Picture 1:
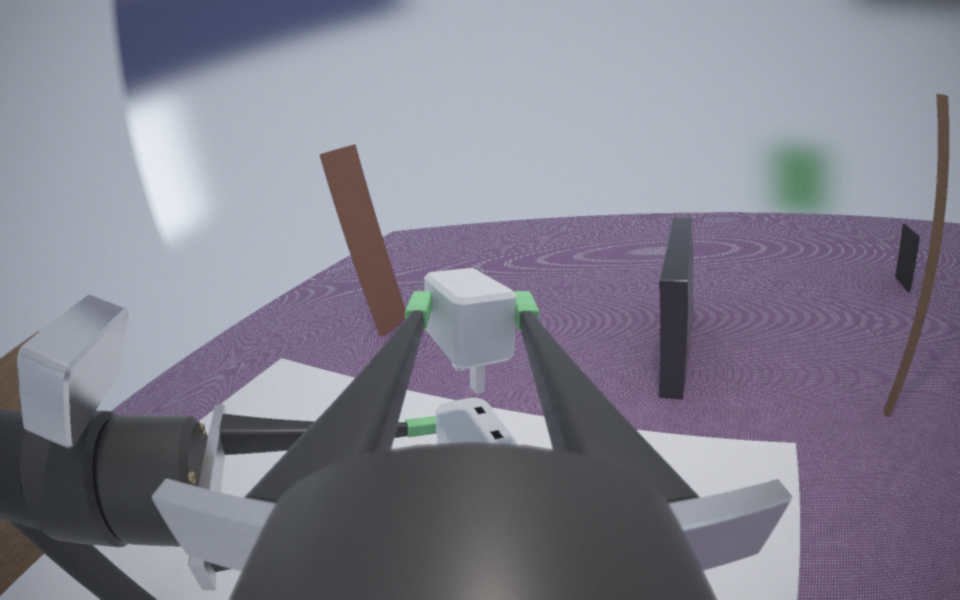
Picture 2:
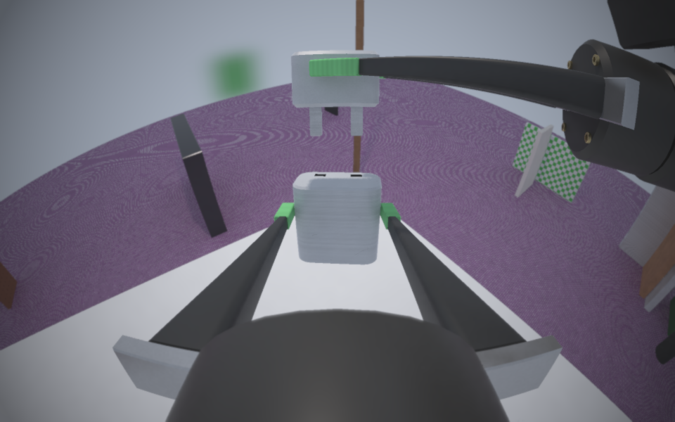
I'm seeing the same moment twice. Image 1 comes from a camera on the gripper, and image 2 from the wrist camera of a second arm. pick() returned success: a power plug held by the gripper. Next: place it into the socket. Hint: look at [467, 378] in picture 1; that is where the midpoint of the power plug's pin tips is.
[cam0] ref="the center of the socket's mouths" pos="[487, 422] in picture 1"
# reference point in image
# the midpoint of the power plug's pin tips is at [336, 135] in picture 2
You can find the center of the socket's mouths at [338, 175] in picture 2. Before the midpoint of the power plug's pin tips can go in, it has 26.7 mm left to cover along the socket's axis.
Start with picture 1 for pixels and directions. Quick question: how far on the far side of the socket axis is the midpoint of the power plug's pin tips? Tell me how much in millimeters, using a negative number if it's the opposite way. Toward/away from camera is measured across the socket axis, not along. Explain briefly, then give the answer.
Picture 1: tip at [467, 378], socket at [487, 422]
Picture 2: tip at [336, 135], socket at [338, 175]
Let g be the gap along the axis, d the offset away from picture 1's camera, and s the offset to the right in picture 1
s ≈ -9.8 mm
In picture 1 it looks 19.3 mm out along the axis: 0.81 g + 0.58 d + 0.02 s = 19.3
In picture 2 it looks -0.7 mm across the axis (right is positive): -0.9 d + 0.43 s = -0.7
Solving: g = 26.9 mm, d = -3.9 mm
Answer: -3.9
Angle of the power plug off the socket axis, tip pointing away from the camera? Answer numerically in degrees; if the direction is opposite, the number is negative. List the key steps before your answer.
If it were straight, the power plug would be seen about 61° from end-on
It's seen about 61° from end-on
Its tail end leans 61 - 61 = 0°
Answer: 0
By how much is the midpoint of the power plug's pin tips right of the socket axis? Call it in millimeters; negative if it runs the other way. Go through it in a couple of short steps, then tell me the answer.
Tip at [467, 378], socket at [487, 422]
Gap along the axis ≈ 26.7 mm
Pushed straight in, it lands at [467, 426]
Its miss has a component of 20.2 px left
Scale that way ≈ 2.07 px/mm
Offset = 20.2 / 2.07 = 9.8 mm
Answer: -9.8
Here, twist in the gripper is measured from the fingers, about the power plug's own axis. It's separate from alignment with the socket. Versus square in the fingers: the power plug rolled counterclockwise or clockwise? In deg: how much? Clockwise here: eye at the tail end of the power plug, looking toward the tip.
counterclockwise, 23 degrees
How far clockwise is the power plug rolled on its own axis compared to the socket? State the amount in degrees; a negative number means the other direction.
-3
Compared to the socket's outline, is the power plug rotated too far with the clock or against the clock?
against
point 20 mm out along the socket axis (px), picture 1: [488, 387]
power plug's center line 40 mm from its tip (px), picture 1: [466, 293]
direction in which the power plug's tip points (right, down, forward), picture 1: [-0.01, 0.95, 0.31]
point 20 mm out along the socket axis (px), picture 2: [337, 143]
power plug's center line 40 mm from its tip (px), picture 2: [335, 62]
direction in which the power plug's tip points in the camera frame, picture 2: [0.01, 0.90, 0.43]
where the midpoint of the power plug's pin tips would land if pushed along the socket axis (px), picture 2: [336, 181]
